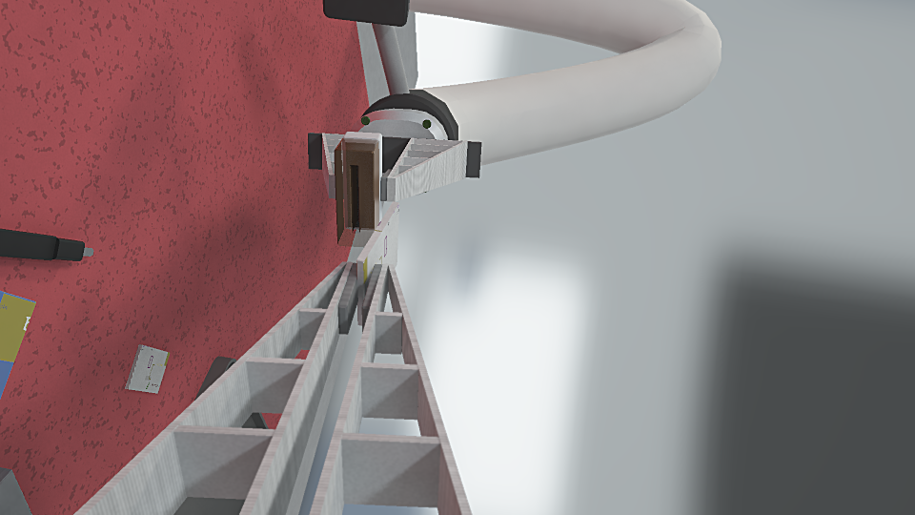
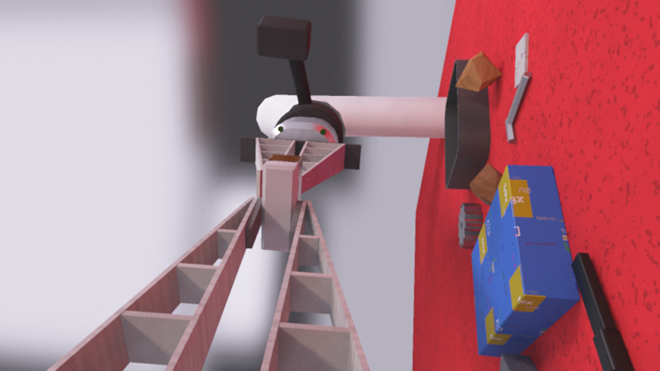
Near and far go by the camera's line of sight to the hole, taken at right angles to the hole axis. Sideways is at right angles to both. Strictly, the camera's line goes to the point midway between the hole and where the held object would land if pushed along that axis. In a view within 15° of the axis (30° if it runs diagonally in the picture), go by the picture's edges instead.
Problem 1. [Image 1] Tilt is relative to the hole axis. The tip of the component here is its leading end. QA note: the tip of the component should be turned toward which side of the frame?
Left
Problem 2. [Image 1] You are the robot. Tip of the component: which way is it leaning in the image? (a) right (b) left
a
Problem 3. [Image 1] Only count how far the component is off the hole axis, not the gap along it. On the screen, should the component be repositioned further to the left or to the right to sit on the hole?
It should be repositioned further to the left.
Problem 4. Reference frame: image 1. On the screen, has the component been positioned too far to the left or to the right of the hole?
It has been positioned too far to the right.
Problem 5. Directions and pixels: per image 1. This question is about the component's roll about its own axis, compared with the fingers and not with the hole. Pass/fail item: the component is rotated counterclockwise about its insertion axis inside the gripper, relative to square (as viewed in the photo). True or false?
False
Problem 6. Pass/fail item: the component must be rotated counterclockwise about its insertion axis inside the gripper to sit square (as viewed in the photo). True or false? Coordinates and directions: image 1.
True
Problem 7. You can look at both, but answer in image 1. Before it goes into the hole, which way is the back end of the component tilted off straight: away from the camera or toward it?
The back end is tilted 13° away from the camera.
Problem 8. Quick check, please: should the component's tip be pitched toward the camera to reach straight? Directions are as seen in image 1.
No
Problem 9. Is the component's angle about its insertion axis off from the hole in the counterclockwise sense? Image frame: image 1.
No.
